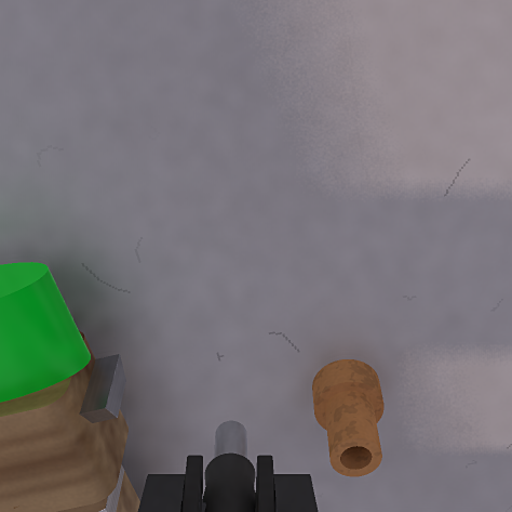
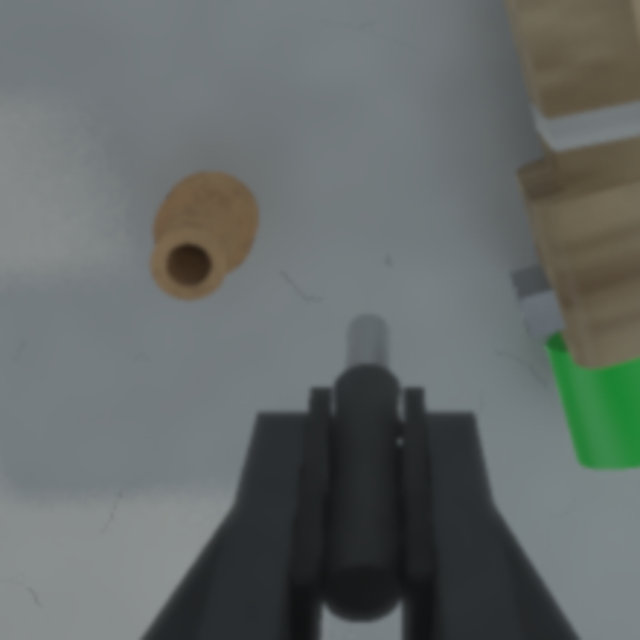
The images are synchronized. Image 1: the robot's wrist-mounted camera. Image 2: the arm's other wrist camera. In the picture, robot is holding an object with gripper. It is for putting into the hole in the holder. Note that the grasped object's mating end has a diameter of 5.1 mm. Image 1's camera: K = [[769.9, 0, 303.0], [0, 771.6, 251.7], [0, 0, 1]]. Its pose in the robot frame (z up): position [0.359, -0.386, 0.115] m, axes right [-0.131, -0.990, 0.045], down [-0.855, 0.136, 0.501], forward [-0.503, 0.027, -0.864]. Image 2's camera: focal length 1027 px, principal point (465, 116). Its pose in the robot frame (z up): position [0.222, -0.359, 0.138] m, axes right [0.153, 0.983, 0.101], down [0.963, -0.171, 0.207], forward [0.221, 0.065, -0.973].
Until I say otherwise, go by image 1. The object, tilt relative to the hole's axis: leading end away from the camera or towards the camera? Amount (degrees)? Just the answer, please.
Away, 11°
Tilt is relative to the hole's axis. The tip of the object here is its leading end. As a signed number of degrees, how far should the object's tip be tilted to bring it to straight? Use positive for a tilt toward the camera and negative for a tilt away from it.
+11°
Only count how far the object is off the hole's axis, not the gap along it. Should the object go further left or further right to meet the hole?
right
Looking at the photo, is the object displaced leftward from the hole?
Yes
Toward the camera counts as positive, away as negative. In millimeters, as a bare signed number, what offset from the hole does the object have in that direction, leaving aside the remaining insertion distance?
9
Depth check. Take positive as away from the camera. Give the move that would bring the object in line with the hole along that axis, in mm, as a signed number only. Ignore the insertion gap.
+9
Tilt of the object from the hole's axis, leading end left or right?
Left
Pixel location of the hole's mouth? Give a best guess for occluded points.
(356, 457)
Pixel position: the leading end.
(231, 433)
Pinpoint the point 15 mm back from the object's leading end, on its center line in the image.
(229, 490)
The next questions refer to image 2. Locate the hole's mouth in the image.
(188, 265)
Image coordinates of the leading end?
(368, 330)
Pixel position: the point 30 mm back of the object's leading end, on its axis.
(364, 519)
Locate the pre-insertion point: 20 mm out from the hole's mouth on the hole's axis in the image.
(156, 334)
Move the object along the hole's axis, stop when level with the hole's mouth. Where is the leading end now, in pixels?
(368, 322)
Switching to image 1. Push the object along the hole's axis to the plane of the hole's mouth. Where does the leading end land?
(231, 423)
